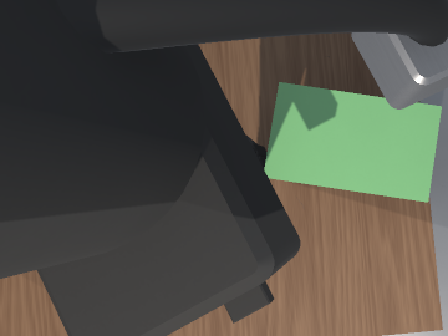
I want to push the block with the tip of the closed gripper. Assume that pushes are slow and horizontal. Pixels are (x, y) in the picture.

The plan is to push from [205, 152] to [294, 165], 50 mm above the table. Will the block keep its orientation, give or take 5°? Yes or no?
No
